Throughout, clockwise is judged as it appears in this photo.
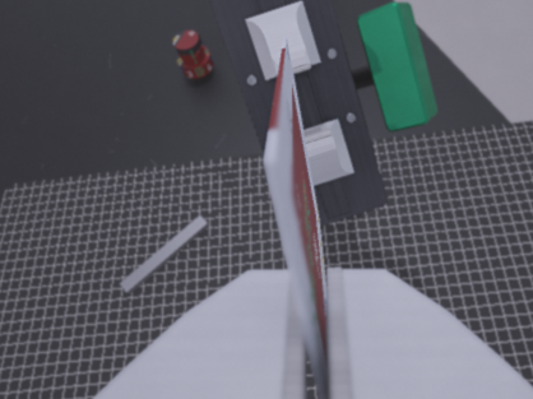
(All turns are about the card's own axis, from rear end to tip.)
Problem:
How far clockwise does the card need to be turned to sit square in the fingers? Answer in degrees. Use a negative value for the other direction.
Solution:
9
